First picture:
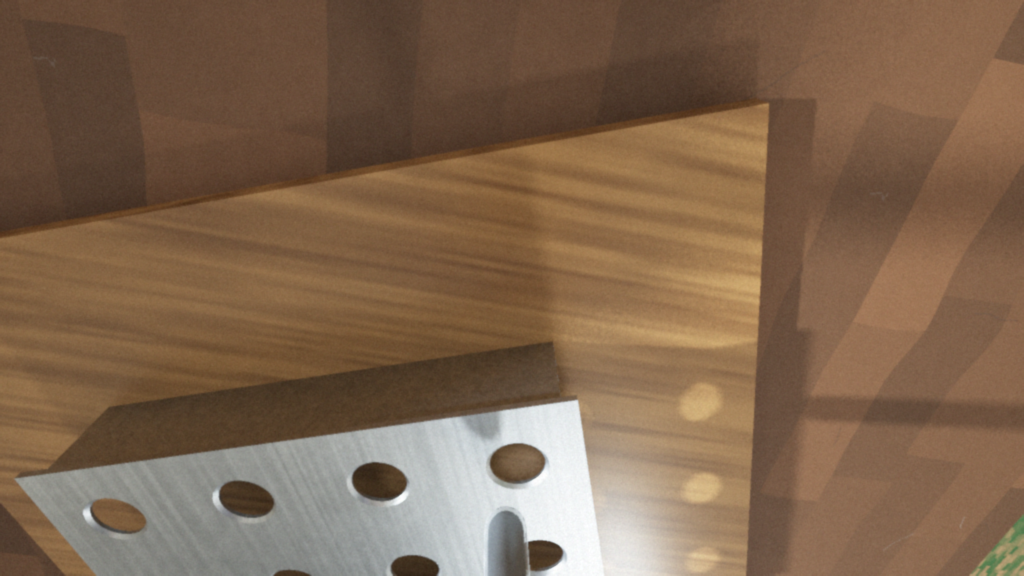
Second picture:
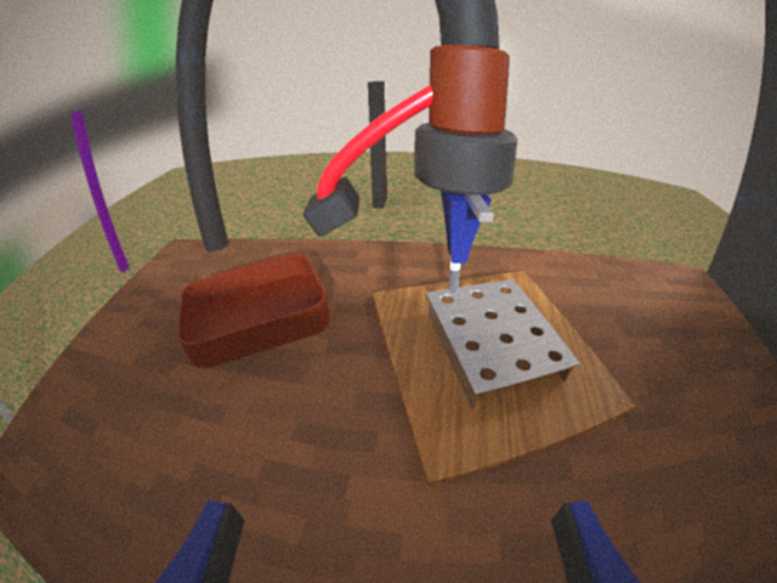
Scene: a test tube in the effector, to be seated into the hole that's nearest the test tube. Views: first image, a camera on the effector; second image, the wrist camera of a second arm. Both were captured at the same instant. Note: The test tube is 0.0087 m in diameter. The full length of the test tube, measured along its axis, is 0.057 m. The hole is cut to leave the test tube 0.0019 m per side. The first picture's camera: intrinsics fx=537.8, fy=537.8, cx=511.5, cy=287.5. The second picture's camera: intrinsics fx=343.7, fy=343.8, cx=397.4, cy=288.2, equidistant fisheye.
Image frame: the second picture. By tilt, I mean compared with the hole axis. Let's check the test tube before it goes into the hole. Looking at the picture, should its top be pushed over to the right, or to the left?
Right
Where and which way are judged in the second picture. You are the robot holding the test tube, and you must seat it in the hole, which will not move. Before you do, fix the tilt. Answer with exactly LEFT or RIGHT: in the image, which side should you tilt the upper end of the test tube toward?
RIGHT
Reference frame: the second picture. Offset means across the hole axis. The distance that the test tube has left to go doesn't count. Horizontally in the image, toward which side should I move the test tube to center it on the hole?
The left.
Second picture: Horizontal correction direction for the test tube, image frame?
left
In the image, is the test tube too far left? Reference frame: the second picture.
No
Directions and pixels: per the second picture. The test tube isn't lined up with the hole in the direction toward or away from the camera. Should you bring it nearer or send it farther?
Farther
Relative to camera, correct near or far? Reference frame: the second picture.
Far
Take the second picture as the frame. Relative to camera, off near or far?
Near
